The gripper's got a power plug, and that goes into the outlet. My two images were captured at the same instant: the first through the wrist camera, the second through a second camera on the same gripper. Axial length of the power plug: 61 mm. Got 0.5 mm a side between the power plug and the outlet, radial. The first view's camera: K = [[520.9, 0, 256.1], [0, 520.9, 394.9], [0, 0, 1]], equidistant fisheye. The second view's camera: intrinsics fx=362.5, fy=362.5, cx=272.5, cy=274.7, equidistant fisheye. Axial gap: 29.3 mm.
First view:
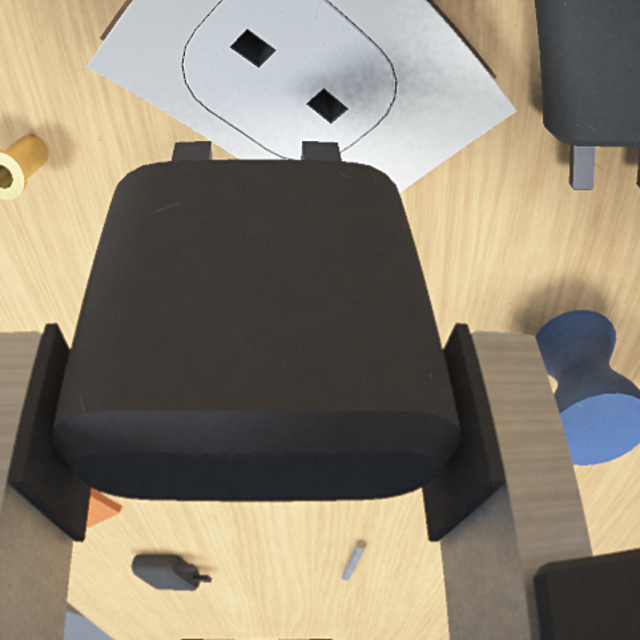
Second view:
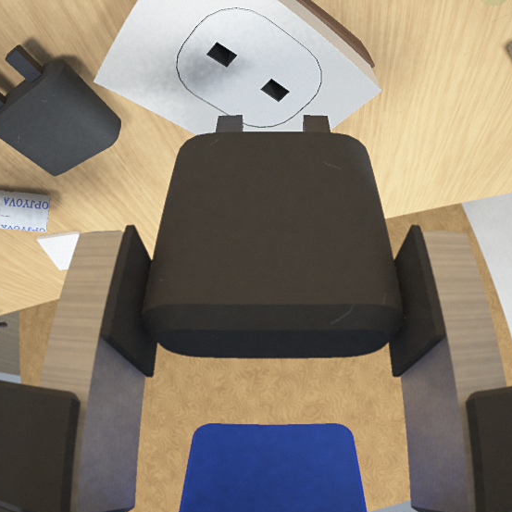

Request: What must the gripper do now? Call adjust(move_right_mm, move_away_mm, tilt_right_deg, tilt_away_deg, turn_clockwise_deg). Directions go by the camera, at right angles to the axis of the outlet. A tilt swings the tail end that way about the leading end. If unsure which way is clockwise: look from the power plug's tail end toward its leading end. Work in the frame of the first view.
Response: adjust(7.7, -0.3, 0, 0, 40)
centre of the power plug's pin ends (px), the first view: (256, 148)
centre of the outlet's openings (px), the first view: (291, 77)
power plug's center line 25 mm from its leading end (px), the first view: (256, 241)
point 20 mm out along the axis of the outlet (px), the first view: (297, 119)
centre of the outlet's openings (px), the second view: (249, 72)
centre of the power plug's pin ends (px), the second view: (272, 119)
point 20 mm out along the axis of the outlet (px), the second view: (245, 104)
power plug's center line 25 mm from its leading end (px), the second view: (272, 185)
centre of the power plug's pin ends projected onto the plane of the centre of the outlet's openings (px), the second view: (272, 70)
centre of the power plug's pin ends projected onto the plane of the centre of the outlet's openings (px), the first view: (256, 80)
